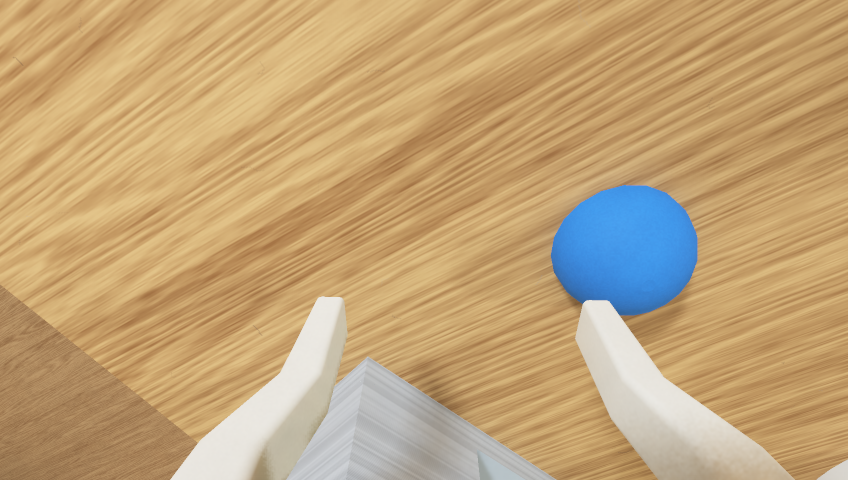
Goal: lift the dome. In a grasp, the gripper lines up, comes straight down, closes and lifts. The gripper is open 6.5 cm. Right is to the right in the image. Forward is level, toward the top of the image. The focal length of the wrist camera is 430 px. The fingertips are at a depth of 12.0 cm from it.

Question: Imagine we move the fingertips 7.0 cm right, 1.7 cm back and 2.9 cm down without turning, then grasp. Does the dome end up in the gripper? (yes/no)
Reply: no
